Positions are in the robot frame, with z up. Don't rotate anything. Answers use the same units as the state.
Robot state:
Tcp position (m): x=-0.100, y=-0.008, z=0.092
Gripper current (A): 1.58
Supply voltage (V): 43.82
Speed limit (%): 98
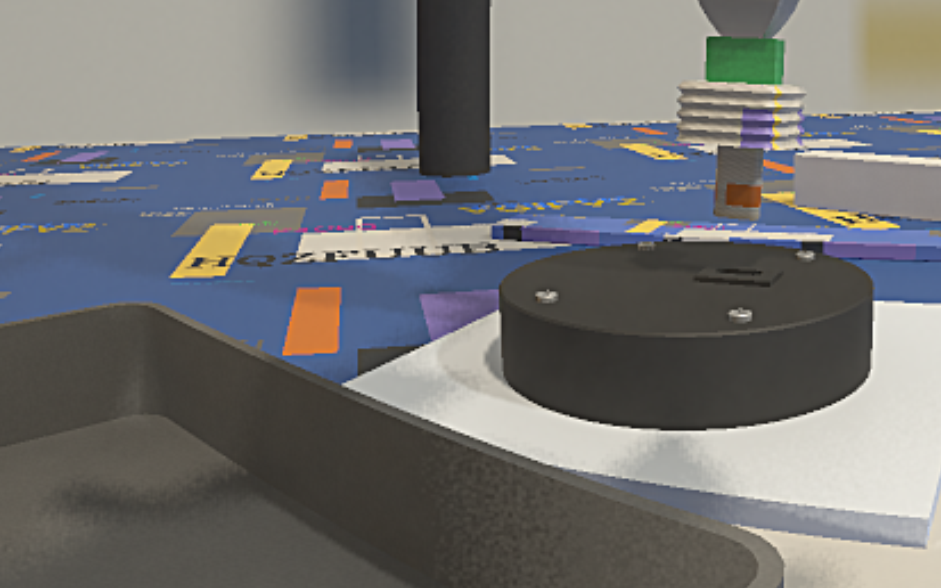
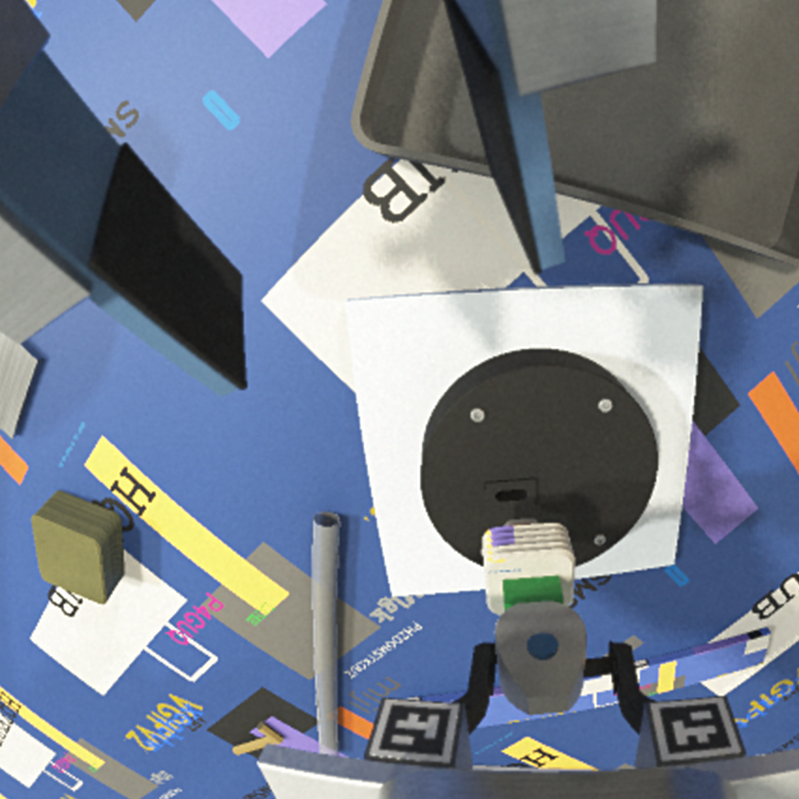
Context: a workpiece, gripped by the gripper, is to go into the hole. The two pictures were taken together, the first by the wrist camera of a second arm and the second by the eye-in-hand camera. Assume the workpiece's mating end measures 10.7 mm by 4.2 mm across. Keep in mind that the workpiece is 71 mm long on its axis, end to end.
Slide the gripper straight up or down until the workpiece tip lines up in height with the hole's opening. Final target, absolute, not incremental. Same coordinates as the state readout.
x=-0.100, y=-0.008, z=0.081

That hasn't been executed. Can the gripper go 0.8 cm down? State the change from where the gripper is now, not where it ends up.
x=0.000, y=0.000, z=-0.008

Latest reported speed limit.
98%
